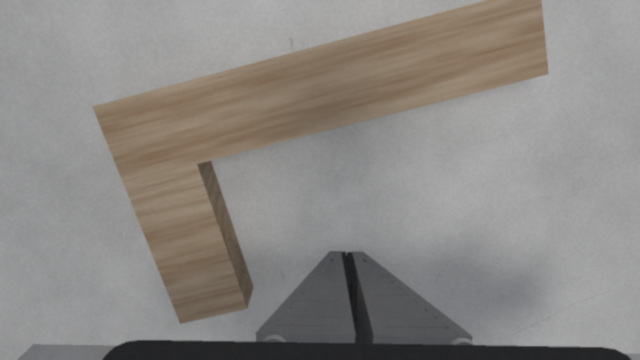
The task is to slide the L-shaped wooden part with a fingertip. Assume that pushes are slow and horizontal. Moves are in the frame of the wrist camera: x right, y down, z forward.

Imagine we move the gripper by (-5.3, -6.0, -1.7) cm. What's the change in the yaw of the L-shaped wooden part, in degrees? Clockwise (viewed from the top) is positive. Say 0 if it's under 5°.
25
